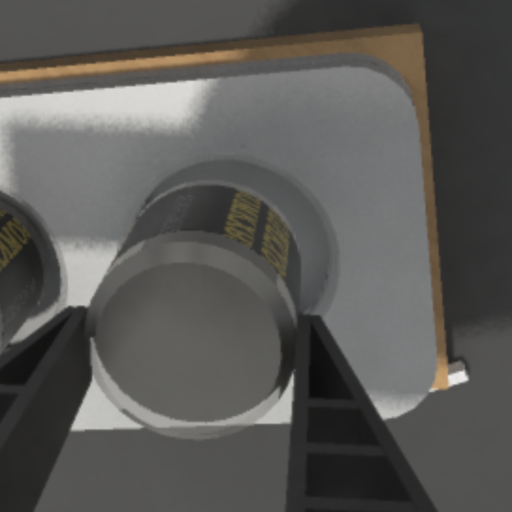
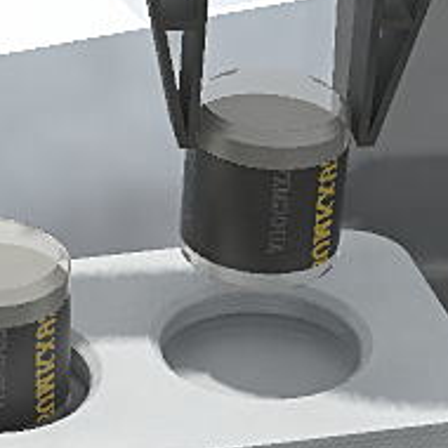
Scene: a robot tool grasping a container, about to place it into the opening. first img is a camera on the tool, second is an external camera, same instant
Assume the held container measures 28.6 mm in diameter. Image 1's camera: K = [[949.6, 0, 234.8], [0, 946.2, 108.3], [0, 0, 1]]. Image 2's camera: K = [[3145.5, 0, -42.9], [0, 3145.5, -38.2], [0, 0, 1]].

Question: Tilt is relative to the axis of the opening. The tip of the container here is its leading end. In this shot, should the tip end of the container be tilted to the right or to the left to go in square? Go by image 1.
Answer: It should be tilted to the right.
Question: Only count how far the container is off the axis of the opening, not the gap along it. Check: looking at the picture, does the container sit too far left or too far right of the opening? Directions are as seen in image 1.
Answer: Too far left
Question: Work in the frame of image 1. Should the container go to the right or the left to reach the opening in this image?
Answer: The right
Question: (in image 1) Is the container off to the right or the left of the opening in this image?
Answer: The left
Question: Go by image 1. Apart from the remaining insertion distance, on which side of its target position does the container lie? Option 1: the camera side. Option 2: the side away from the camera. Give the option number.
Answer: 1
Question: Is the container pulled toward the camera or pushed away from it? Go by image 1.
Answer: pulled
